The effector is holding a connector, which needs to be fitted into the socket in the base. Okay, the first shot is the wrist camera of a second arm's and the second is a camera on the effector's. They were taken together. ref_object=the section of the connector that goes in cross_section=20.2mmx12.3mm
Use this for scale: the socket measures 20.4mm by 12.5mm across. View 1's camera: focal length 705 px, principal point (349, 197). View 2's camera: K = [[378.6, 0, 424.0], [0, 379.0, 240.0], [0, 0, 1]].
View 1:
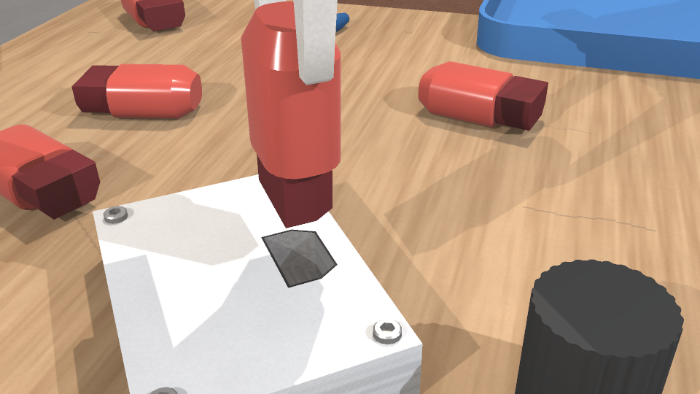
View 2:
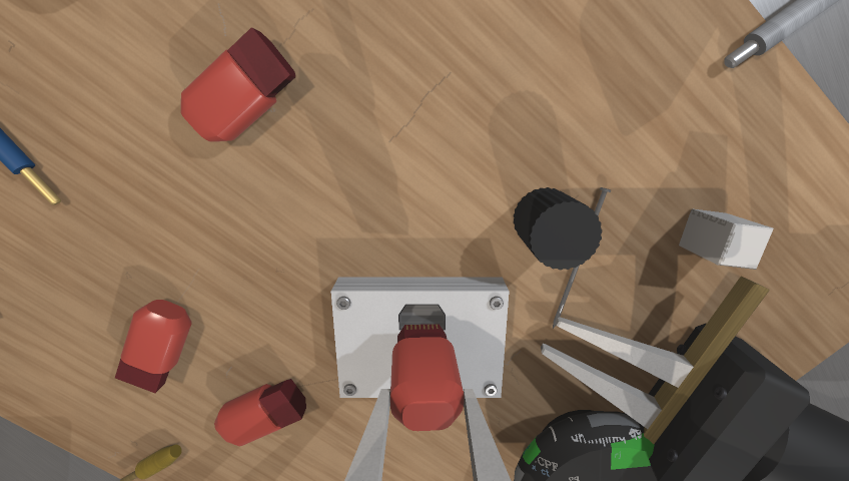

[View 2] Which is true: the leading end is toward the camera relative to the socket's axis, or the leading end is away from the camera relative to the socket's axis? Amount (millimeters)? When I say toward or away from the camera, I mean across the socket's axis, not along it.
0.1 mm toward
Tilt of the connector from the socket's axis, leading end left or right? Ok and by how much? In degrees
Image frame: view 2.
3° left
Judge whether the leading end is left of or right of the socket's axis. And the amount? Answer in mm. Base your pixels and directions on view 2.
0.0 mm
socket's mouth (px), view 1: (300, 254)
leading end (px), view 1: (296, 197)
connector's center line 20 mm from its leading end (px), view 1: (293, 122)
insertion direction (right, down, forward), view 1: [0.02, 0.84, 0.55]
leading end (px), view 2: (421, 337)
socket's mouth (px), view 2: (422, 317)
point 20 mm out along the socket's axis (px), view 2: (421, 341)
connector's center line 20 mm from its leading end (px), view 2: (424, 367)
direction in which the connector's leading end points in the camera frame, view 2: [-0.05, -0.31, 0.95]
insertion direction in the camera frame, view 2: [0.00, -0.31, 0.95]
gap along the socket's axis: 16.5 mm
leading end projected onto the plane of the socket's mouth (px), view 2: (422, 317)
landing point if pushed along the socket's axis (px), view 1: (300, 254)
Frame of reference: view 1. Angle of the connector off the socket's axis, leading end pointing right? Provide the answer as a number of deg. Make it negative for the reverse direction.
-1
